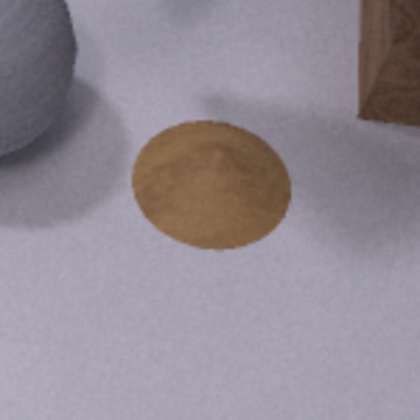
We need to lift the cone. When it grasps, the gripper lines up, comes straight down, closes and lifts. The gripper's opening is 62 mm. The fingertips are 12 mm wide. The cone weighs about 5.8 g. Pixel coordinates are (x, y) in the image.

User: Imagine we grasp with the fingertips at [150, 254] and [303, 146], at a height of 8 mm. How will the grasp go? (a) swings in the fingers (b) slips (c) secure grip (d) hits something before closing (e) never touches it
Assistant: b
